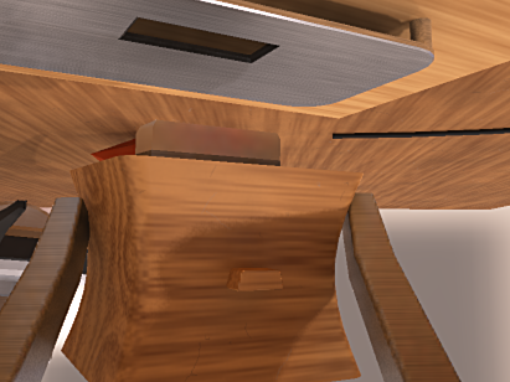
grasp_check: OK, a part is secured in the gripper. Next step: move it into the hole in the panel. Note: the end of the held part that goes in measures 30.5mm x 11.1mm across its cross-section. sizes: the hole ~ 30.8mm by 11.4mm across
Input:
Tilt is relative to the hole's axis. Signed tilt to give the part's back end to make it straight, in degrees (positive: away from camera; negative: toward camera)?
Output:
-3.6°
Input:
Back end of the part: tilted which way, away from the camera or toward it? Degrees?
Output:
Away from the camera, 3.6°
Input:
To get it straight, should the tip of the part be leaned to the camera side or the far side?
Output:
Lean it 3.6° to the far side.
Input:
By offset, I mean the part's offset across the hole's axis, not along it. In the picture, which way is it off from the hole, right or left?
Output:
right
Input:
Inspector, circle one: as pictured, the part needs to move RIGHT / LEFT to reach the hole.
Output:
Left
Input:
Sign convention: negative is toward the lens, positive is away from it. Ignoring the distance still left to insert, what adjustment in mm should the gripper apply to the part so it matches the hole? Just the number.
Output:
-5.5
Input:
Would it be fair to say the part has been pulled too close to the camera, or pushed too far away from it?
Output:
pushed
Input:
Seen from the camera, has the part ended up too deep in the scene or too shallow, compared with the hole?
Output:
Too deep
